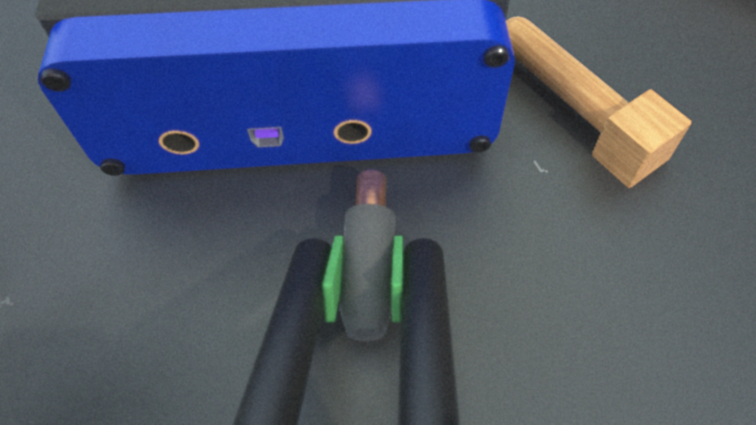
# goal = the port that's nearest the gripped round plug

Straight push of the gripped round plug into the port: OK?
No. Swing the gripped round plug's tail end 5° right, pivoting on its leading end. Move the gripped round plug 5 mm left and 6 mm to the near side. Then guide it straight in.
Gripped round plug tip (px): (371, 174)
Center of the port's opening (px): (352, 132)
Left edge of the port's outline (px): (337, 133)
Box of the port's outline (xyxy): [337, 122, 368, 141]
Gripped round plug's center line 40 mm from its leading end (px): (366, 303)
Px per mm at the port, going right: 3.4
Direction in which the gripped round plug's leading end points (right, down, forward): [0.00, -0.84, 0.54]
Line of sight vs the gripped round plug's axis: 56°
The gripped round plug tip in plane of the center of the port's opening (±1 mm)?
No
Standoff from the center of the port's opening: 11 mm
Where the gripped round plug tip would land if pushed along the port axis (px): (369, 144)
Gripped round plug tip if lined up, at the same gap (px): (354, 163)
